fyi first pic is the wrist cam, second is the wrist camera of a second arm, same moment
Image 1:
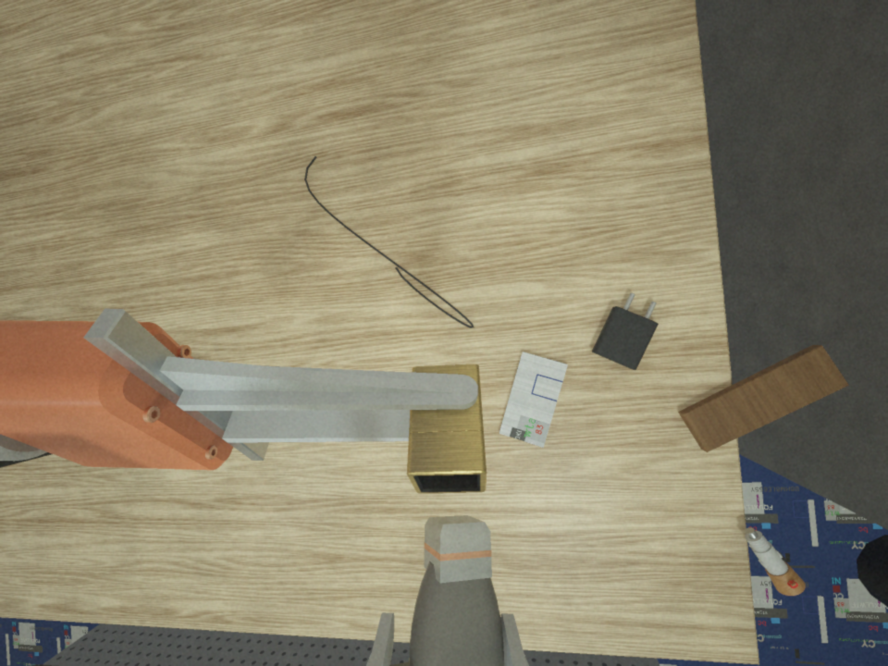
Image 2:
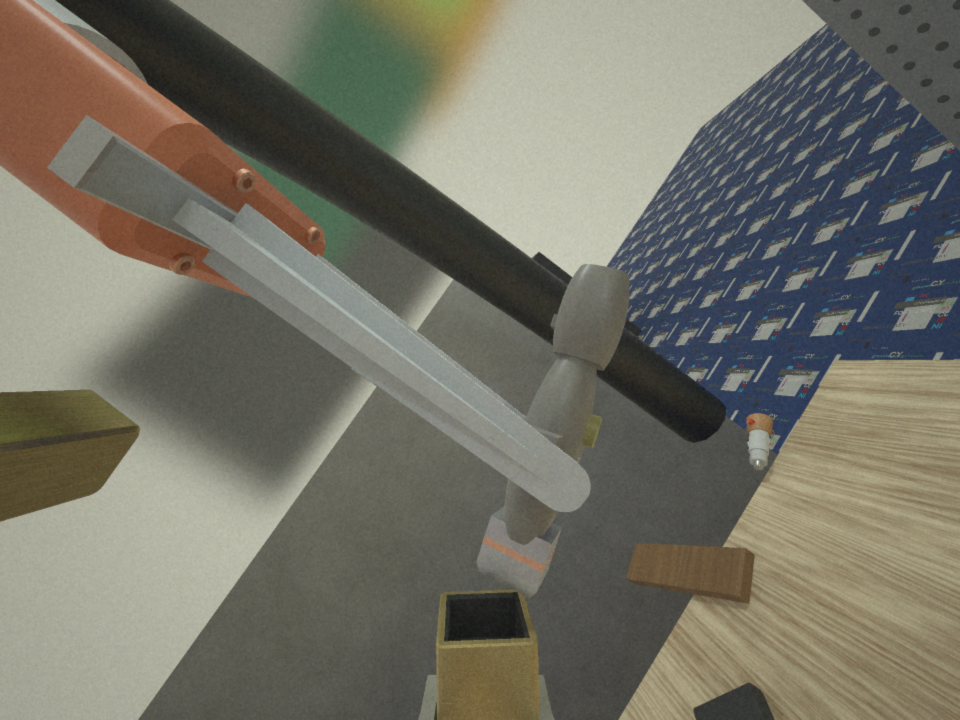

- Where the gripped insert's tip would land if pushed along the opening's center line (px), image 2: (511, 609)

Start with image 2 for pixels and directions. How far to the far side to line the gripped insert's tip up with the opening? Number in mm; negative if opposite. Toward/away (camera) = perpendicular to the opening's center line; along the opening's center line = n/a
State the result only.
-2

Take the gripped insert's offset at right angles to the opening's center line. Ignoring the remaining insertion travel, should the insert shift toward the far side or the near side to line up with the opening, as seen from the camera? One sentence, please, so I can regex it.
It should shift toward the near side.
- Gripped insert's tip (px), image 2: (511, 574)
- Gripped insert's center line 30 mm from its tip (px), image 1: (457, 637)
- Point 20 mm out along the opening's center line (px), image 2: (483, 532)
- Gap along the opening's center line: 9 mm

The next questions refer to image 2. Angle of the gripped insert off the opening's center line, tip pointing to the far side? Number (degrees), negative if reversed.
0

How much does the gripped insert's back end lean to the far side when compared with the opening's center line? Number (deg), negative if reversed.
0

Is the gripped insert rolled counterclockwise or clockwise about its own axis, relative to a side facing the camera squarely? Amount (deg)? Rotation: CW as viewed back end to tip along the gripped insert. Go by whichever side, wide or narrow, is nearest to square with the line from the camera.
Clockwise, 8 degrees
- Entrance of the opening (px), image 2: (484, 614)

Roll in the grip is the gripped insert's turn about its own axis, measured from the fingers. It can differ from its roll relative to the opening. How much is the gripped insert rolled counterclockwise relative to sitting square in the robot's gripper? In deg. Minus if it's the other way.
-20
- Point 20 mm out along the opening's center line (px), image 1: (449, 560)
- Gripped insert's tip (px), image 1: (456, 519)

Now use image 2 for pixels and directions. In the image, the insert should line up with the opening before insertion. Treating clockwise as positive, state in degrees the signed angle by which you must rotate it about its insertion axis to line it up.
-24°

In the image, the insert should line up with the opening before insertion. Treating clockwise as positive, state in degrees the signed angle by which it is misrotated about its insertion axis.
+24°
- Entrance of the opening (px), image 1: (448, 484)
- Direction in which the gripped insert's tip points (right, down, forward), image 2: [-0.31, 0.95, -0.02]
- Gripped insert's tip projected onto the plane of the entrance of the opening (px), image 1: (455, 489)

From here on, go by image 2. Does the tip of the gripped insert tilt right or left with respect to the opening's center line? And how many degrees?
Left, 19 degrees

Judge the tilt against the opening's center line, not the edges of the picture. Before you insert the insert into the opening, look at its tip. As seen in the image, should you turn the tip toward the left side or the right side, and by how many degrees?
The right side, 19 degrees
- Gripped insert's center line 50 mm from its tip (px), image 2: (570, 386)
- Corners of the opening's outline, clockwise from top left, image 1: (416, 476), (477, 475), (477, 490), (423, 491)
